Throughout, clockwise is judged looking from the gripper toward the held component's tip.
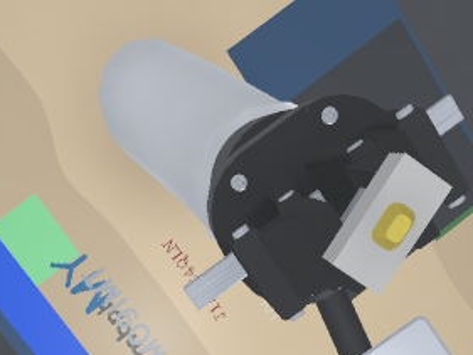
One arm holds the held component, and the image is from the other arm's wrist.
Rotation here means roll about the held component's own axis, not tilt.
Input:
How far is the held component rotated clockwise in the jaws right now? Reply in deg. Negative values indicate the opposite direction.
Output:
22
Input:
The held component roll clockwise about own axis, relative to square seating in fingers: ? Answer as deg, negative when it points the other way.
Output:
22
